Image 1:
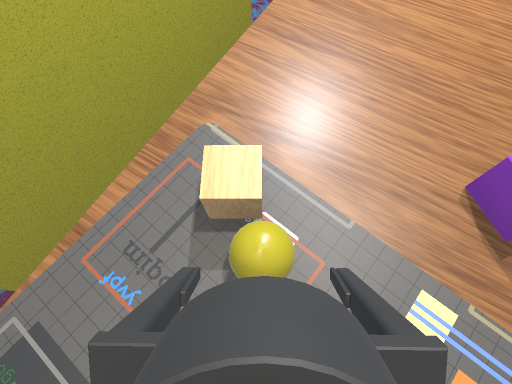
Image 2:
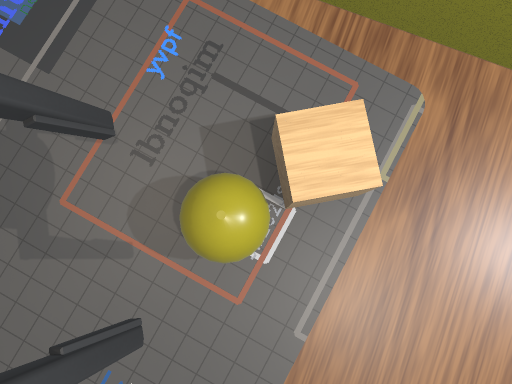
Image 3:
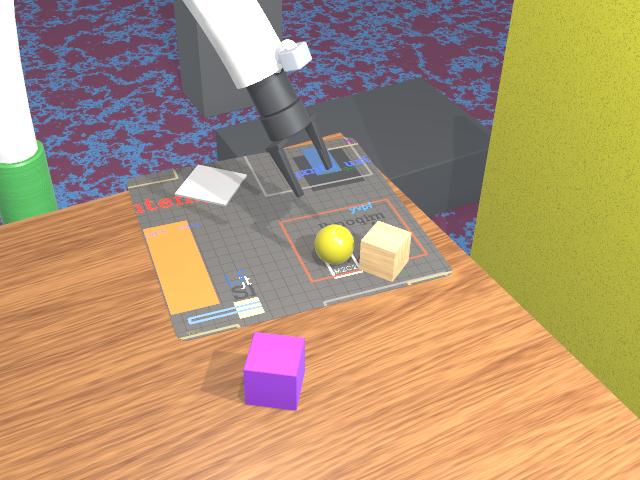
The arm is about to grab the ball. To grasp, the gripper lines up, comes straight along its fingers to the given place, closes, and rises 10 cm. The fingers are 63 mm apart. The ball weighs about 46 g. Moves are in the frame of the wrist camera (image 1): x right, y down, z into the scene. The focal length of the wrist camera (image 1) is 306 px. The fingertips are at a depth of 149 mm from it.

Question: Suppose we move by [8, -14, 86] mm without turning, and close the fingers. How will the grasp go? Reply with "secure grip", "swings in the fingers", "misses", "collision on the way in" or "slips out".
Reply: slips out
